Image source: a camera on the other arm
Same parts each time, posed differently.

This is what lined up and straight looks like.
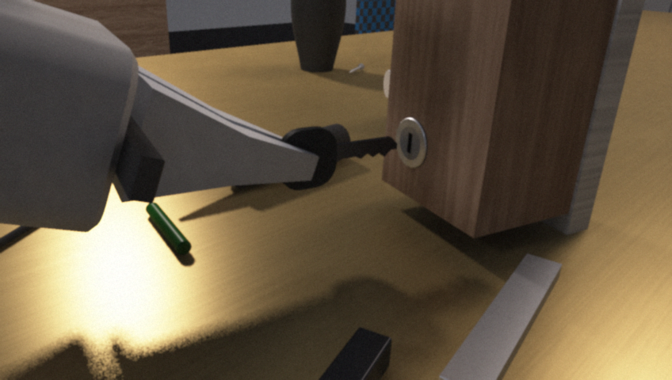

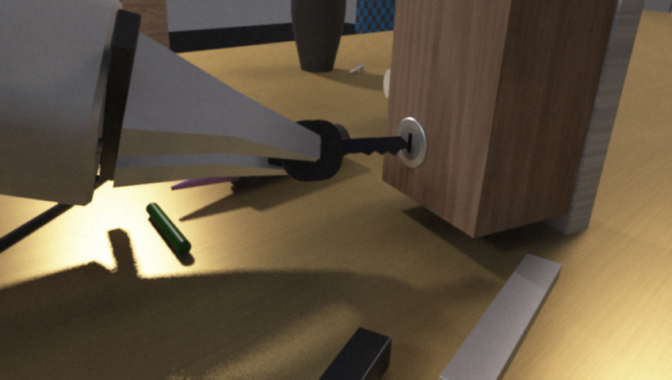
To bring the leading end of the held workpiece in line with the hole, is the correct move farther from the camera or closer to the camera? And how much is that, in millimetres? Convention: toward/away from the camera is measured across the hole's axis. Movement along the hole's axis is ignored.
2 mm farther
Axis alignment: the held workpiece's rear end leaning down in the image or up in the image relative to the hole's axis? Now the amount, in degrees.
5° up
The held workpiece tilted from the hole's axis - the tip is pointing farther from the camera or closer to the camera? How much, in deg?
10° closer
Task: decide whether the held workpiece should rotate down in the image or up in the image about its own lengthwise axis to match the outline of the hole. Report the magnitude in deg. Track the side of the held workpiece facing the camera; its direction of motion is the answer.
16° down
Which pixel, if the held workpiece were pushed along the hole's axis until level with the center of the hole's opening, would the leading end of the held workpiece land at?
[412, 144]

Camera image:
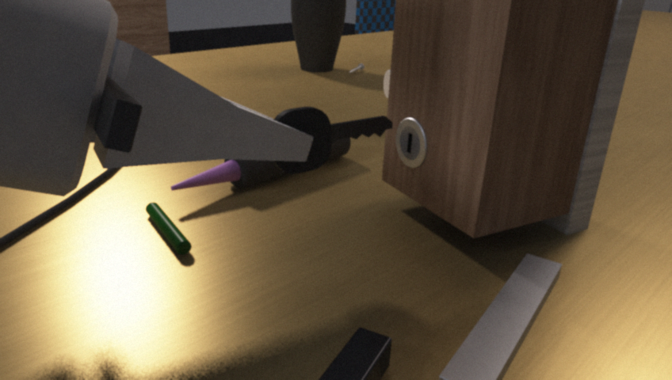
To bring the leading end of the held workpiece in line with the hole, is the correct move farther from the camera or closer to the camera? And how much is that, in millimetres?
4 mm farther
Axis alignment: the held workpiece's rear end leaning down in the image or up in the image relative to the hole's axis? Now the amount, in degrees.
2° down
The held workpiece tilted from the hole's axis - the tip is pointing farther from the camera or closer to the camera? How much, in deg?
1° farther
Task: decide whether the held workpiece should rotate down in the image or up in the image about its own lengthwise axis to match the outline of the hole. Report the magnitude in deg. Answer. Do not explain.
4° down
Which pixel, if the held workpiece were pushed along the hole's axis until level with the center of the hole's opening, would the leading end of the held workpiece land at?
[412, 122]

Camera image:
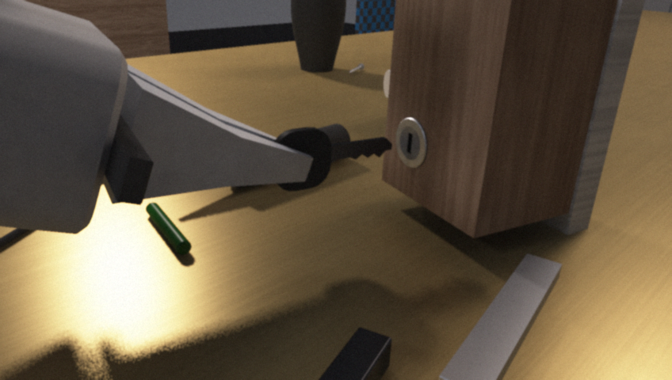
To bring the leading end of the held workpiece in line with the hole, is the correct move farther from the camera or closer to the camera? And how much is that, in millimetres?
0 mm
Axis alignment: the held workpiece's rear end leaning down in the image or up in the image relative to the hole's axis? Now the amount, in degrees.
0°
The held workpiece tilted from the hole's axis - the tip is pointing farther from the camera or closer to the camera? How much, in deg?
0°
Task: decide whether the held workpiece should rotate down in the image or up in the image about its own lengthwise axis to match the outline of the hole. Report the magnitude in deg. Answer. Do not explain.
0°
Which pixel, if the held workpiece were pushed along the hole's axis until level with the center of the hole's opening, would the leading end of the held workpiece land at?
[409, 143]

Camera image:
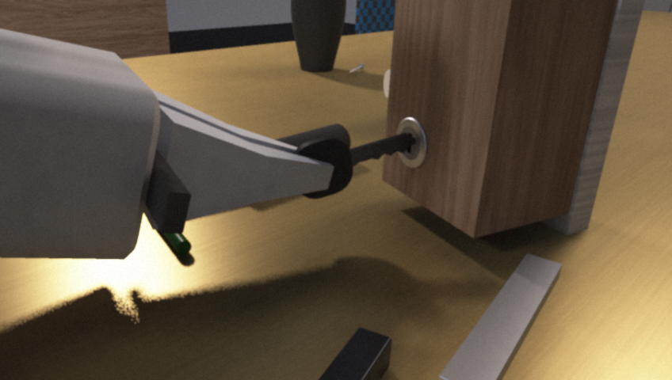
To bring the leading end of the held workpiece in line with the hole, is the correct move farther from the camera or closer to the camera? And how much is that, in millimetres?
4 mm farther
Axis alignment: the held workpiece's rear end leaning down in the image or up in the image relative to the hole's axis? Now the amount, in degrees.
8° down
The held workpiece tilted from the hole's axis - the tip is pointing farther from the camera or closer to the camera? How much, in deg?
13° closer
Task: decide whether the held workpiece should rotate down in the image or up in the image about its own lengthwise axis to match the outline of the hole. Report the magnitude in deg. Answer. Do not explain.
0°
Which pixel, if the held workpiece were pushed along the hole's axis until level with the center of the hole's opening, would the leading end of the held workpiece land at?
[415, 140]
